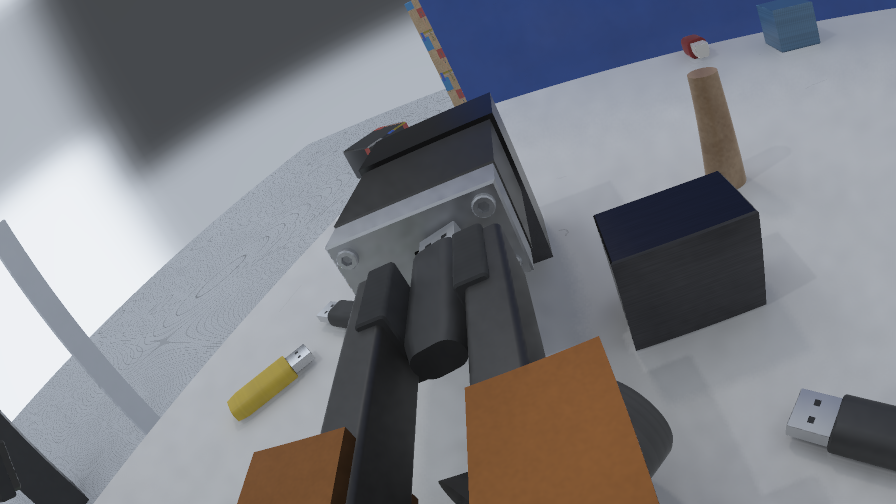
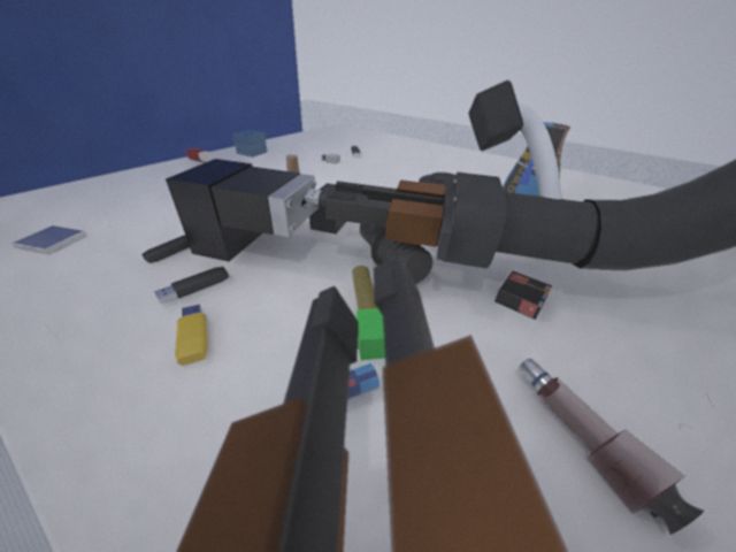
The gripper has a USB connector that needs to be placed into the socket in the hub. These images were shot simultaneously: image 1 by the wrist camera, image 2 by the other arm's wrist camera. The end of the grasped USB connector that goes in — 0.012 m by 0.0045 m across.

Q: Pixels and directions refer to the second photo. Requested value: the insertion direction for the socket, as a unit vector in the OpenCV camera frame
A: [-0.96, -0.19, 0.20]
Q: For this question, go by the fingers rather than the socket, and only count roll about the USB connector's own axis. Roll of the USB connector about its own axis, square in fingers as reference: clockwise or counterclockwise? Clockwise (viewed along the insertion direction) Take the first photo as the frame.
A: counterclockwise
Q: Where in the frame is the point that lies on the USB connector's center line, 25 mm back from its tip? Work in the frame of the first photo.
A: (440, 286)
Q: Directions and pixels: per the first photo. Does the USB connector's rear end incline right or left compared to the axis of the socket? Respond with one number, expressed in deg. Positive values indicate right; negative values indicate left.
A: 3
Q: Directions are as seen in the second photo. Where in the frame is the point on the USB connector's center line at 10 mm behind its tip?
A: (318, 196)
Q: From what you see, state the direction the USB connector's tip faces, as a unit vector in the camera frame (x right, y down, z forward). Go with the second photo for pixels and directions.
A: [-0.97, -0.17, 0.15]
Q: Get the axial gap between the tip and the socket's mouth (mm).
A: 1
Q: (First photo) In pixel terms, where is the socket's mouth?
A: (437, 251)
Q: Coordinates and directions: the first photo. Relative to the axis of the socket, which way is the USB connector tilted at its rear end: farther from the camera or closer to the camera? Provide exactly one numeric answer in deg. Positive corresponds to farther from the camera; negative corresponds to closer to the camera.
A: -1
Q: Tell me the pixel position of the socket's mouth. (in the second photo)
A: (304, 201)
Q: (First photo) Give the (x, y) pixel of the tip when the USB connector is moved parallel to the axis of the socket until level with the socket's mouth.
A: (441, 235)
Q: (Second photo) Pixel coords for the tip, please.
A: (307, 195)
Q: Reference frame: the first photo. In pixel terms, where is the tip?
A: (440, 237)
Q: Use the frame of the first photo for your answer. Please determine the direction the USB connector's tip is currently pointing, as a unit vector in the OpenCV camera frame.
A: [0.00, -0.48, 0.87]
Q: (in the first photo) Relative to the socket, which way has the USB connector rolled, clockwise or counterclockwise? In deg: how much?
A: 11° counterclockwise
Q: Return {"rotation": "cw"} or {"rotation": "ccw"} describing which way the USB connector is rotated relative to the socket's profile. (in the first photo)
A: {"rotation": "ccw"}
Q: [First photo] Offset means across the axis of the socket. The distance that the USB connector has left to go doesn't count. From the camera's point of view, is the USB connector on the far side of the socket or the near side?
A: The near side
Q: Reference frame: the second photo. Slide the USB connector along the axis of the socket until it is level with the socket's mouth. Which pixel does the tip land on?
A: (306, 194)
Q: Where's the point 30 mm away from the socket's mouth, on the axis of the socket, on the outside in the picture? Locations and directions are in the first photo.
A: (427, 315)
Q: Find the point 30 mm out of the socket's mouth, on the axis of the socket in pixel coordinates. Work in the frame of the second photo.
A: (338, 207)
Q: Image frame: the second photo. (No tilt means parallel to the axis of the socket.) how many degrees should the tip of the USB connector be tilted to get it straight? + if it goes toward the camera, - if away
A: -3°
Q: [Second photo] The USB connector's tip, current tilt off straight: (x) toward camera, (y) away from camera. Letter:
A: x
